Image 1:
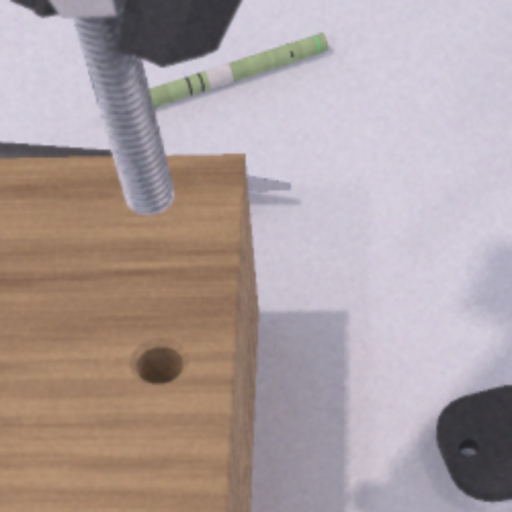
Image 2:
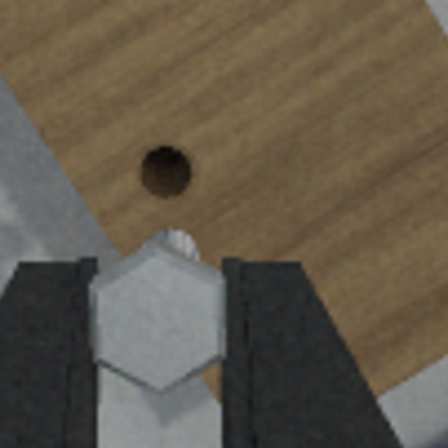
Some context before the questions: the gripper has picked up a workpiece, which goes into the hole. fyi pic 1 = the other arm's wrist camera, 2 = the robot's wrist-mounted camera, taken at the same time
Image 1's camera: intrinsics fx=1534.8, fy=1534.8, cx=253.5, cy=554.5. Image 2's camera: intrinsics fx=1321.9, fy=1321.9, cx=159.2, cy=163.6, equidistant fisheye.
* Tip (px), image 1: (150, 196)
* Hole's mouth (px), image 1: (159, 361)
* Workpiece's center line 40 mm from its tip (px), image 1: (101, 13)
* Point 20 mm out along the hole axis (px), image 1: (145, 286)
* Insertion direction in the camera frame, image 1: [0.06, 0.52, 0.85]
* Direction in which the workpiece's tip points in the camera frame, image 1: [0.11, 0.41, 0.91]
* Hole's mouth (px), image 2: (165, 173)
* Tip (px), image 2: (169, 258)
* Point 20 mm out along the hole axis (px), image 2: (166, 197)
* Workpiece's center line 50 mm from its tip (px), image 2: (158, 317)
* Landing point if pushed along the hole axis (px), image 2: (167, 204)
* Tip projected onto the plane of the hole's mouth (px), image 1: (174, 341)

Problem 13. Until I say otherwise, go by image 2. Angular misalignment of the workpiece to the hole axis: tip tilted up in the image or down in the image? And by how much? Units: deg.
Down, 7°

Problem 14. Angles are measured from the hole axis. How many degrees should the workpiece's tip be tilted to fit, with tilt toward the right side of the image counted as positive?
-2°

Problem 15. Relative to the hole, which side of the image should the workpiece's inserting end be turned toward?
Left

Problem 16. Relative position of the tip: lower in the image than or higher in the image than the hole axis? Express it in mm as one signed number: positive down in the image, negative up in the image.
5.0

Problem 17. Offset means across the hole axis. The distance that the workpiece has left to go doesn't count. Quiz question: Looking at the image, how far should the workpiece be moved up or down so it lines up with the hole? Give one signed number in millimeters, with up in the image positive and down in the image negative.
+5.0 mm

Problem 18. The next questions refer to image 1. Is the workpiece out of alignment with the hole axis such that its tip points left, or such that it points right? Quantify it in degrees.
Right, 4°
